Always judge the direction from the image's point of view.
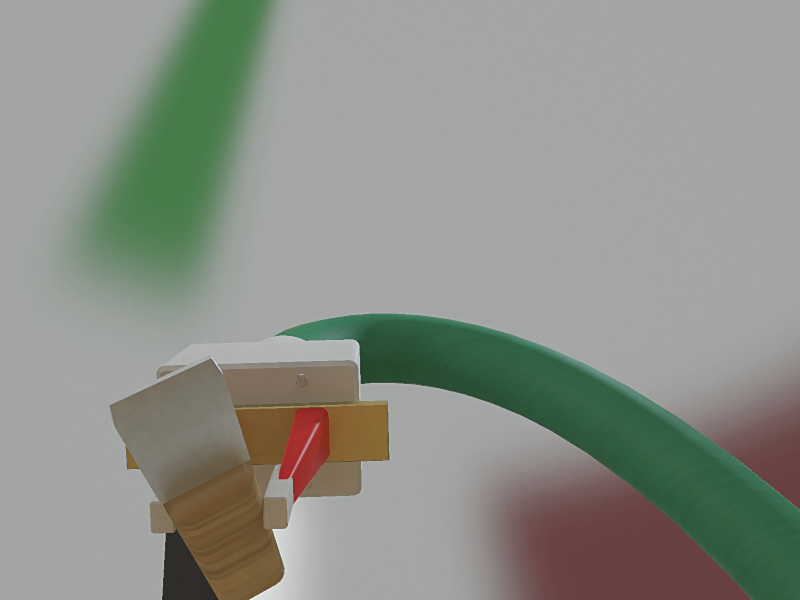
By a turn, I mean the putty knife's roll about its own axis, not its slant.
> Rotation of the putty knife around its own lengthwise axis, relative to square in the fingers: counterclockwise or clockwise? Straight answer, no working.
counterclockwise

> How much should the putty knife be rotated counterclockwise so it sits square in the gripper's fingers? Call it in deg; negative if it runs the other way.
-28
